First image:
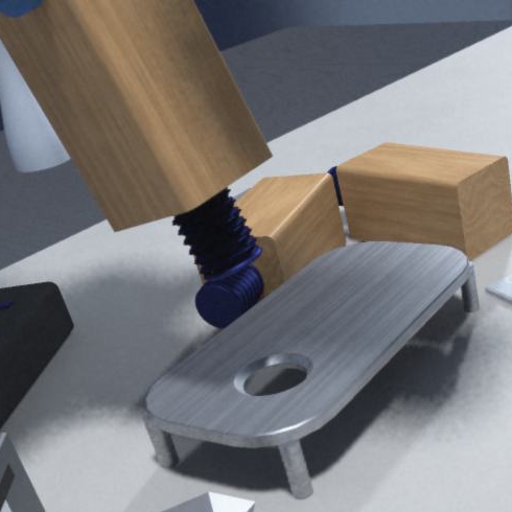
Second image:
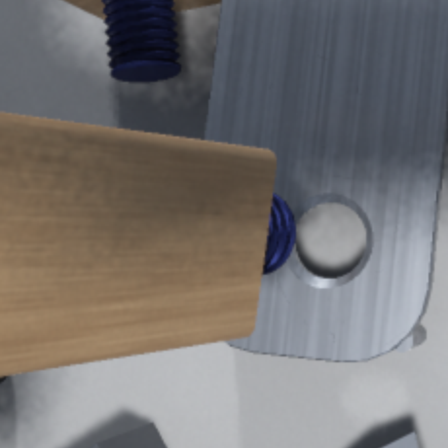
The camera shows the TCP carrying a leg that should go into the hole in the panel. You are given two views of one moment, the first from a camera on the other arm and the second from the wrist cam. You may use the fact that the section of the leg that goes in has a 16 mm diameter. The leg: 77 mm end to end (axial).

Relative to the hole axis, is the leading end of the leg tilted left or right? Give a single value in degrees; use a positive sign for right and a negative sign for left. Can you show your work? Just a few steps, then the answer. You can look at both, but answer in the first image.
Leading end at (234, 265)
50 mm back along its center line: (121, 62)
If it were straight, that would be at (170, 49)
The difference has a component of 51.5 px left
At about 4.82 px/mm, that's 51.5 / 4.82 = 10.7 mm
Its rear end leans asin(10.7 / 50) = 12° that way, so its leading end points right
Answer: 12

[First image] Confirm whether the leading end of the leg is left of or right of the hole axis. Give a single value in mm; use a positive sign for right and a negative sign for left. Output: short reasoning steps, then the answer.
Leading end at (234, 265), hole at (273, 373)
Gap along the axis ≈ 29.6 mm
Pushed straight in, it lands at (265, 371)
Its miss has a component of 7.6 px left
Scale that way ≈ 3.99 px/mm
Offset = 7.6 / 3.99 = 1.9 mm
Answer: -1.9

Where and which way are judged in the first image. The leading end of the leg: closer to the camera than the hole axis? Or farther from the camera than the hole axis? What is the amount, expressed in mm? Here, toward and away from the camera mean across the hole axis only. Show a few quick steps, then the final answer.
The first image: leading end at (234, 265), hole at (273, 373)
The second image: leading end at (261, 232), hole at (327, 240)
Let g be the gap along the axis, d the offset away from the first image's camera, and s the offset to the right in the first image
s ≈ -1.9 mm
In the first image it looks 27.3 mm out along the axis: 0.88 g + 0.48 d = 27.3
In the second image it looks -0.6 mm across the axis (down is positive): -0.73 d - 0.68 s = -0.6
Solving: g = 29.6 mm, d = 2.6 mm
Answer: 2.6 mm farther

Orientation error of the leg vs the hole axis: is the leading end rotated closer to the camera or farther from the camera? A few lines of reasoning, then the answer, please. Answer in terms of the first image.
If it were straight, the leg would be seen about 69° from end-on
It's seen about 78° from end-on
Its rear end leans 78 - 69 = 9° farther from the camera, so its leading end points closer to the camera
Answer: closer
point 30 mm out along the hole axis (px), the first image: (242, 266)
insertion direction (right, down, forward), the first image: [0.15, 0.84, 0.51]
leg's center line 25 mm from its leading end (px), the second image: (163, 232)
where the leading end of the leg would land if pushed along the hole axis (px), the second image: (313, 236)

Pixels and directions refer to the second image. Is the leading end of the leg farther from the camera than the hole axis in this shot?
yes

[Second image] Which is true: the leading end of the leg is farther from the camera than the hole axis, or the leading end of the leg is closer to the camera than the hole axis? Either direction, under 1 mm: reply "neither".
farther
